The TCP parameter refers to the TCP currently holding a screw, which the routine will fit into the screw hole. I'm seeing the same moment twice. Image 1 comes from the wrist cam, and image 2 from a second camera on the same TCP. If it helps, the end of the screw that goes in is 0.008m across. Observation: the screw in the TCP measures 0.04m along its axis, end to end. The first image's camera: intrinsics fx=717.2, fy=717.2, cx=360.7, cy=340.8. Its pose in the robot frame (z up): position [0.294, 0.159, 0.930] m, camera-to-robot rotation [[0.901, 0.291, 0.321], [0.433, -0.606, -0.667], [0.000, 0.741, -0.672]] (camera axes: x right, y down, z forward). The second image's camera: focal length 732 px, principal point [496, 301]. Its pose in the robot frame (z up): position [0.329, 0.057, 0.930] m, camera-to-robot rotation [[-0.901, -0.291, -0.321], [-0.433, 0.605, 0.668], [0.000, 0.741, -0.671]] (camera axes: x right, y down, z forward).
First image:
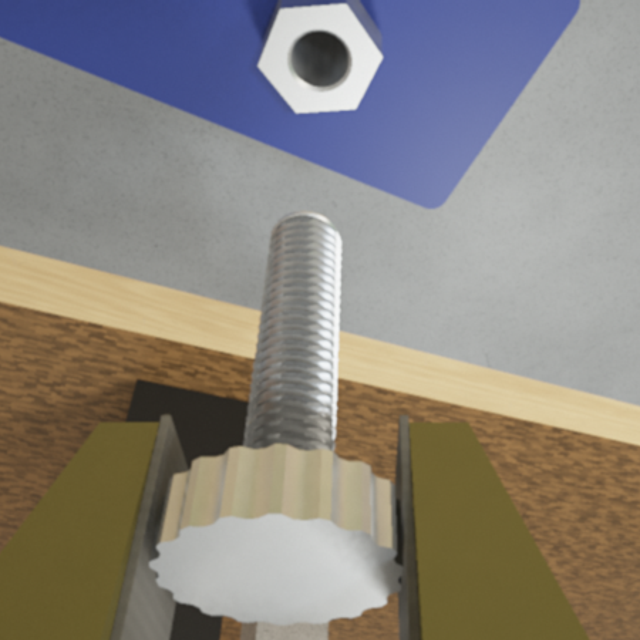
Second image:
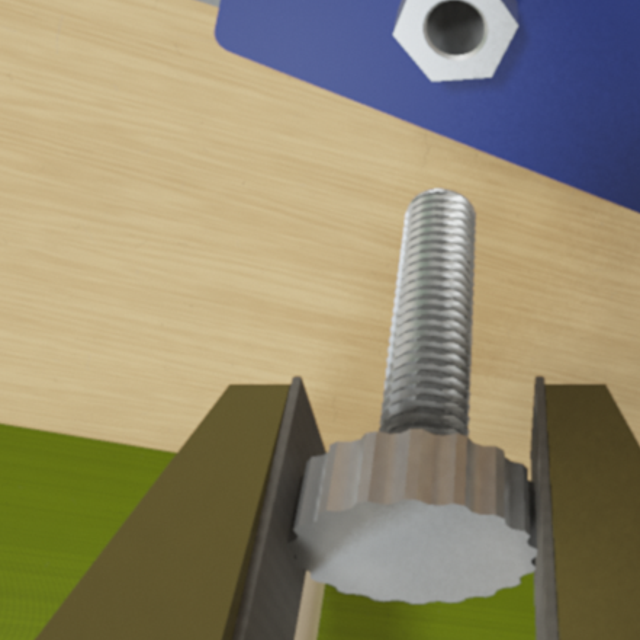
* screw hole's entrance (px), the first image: [319, 61]
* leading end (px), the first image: [305, 237]
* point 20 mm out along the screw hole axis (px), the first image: [314, 133]
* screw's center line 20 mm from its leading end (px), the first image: [295, 374]
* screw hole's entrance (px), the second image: [455, 30]
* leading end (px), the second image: [441, 213]
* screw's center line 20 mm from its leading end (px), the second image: [430, 353]
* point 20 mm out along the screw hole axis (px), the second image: [449, 104]
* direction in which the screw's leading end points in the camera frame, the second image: [0.00, -0.74, 0.67]
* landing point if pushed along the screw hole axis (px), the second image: [455, 31]
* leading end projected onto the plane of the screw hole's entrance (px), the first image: [319, 60]

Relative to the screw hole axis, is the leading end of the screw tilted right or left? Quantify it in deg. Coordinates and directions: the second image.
0°

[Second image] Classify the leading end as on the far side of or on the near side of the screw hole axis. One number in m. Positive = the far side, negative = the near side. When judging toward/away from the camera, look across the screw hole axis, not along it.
0.0002
